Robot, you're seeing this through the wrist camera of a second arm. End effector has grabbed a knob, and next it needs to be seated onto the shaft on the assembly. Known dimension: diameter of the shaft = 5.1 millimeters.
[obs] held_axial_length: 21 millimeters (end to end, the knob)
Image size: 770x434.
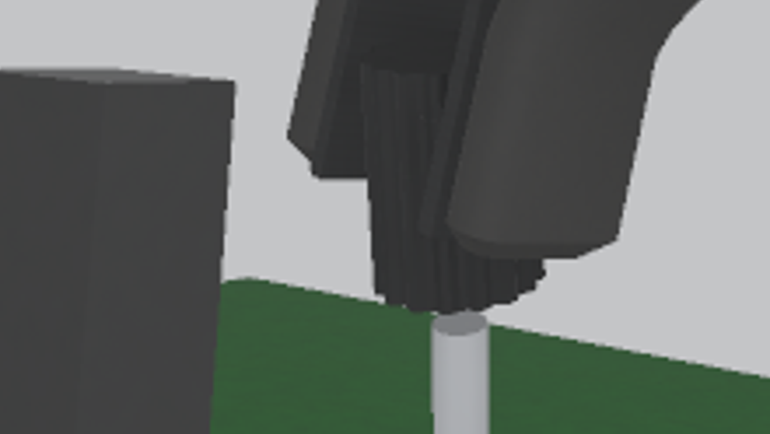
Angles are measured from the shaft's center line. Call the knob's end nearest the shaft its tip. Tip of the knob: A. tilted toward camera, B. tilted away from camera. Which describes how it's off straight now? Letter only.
A

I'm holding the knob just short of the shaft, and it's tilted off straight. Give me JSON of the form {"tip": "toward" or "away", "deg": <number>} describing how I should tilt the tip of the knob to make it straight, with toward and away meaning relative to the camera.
{"tip": "away", "deg": 3}

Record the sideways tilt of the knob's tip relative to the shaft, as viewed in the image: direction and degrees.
Right, 2°
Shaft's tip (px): (459, 322)
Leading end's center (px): (459, 278)
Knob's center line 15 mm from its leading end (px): (450, 118)
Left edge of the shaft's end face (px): (431, 323)
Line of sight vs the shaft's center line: 63°
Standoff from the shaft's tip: 4.2 mm
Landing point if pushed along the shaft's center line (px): (459, 322)
